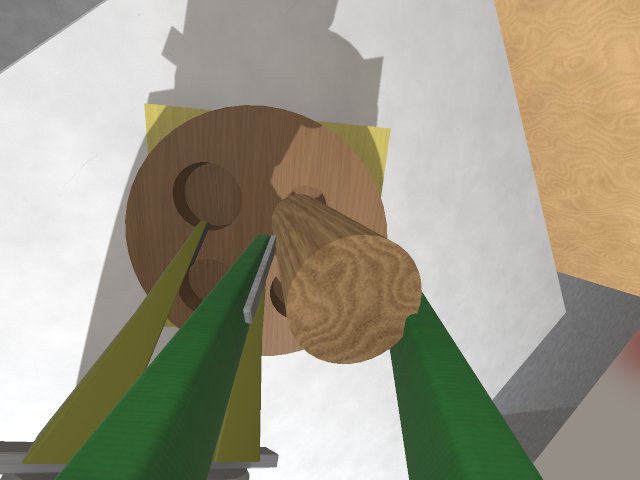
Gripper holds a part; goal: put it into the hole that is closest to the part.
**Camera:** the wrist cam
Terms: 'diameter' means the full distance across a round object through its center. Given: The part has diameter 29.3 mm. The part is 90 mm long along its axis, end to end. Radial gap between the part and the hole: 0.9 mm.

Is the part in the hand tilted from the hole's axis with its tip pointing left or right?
left
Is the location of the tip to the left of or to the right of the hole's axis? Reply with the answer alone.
left
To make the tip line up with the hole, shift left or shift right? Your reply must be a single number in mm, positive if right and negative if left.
4.1
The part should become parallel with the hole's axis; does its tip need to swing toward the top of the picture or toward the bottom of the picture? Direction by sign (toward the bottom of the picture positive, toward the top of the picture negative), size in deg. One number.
0.5
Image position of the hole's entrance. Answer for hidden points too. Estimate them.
(306, 205)
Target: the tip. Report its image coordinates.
(299, 221)
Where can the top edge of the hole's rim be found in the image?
(306, 185)
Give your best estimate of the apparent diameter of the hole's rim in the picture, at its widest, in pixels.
39
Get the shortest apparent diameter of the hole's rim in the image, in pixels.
38
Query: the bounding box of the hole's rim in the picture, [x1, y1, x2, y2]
[287, 185, 326, 224]
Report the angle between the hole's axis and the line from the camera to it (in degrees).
6.9
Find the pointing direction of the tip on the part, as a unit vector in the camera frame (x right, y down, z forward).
[-0.21, -0.26, 0.94]
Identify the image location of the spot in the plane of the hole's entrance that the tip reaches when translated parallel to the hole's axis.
(301, 205)
